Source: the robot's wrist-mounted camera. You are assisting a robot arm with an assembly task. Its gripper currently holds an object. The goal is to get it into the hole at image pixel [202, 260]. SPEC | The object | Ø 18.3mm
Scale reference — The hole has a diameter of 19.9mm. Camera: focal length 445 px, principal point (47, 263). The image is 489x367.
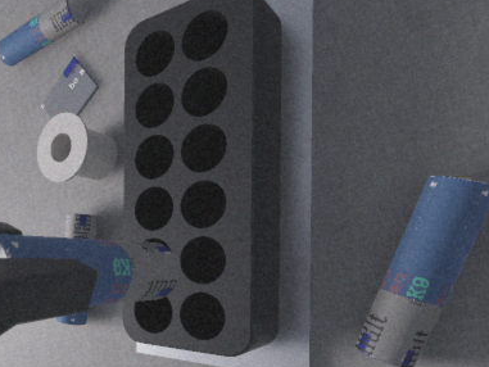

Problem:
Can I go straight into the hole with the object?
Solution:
No. Swing the object's tail end 3 degrees toward the viewer, pivoting on its tip. Shift the object 3.7 mm toward the top of the picture and 7.6 mm away from the viewer. Then slide it straight in.
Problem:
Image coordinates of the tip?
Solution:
(153, 270)
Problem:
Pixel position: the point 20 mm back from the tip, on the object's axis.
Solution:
(114, 271)
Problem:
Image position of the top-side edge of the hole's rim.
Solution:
(201, 236)
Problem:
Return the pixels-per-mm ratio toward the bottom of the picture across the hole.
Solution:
2.4
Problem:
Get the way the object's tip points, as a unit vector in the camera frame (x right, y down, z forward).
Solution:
[0.73, 0.00, 0.68]
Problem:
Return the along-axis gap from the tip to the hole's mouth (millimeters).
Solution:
50.2 mm
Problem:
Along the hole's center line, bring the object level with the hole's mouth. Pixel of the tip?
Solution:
(220, 269)
